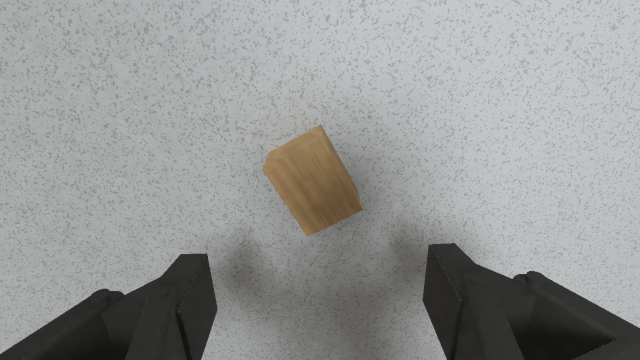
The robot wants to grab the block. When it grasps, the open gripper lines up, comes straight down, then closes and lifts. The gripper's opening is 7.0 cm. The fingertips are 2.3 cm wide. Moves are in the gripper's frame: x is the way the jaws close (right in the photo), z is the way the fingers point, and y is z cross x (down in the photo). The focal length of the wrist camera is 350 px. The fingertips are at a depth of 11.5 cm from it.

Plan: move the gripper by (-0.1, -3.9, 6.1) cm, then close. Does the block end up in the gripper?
No.

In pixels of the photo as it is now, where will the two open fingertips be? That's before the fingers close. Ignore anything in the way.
(231, 121) and (388, 115)

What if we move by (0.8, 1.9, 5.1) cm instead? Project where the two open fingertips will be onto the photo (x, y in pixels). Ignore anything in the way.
(262, 244) and (407, 238)

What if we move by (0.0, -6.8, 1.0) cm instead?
(185, 61) and (435, 53)

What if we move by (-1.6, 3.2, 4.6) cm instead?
(213, 274) and (358, 268)

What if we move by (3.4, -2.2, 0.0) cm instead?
(314, 219) and (542, 210)

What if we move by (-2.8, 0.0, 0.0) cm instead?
(126, 285) and (340, 276)

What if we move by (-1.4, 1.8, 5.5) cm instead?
(217, 239) and (359, 233)

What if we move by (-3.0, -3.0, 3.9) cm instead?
(149, 160) and (327, 153)
